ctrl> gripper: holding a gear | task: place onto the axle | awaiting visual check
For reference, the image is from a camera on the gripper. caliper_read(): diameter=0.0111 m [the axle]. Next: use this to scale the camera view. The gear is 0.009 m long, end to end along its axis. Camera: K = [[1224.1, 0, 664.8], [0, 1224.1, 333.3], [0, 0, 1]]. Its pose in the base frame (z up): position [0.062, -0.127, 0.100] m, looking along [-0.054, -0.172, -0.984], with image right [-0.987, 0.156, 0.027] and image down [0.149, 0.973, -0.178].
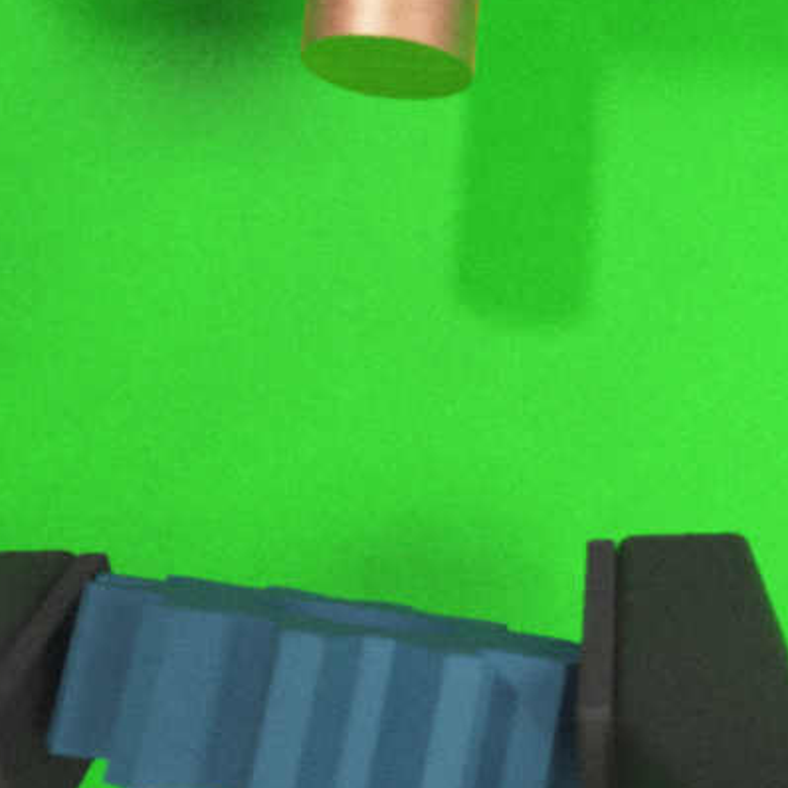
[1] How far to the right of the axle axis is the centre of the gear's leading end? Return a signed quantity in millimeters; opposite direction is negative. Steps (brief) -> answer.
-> Leading end at (358, 615), axle at (388, 69)
Gap along the axis ≈ 34.9 mm
Pushed straight on, it lands at (405, 71)
Its miss has a component of 17.2 px to the right
Scale that way ≈ 15.67 px/mm
Offset = 17.2 / 15.67 = 1.1 mm
Answer: 1.1

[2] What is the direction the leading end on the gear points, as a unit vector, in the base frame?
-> [-0.32, -0.95, 0.00]

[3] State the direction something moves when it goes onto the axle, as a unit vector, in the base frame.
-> [-0.20, -0.98, 0.00]

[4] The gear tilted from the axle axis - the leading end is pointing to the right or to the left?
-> Right
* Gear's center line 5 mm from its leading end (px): (341, 699)
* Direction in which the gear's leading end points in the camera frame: [0.16, -0.97, 0.18]
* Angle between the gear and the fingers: 56°
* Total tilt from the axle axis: 7°
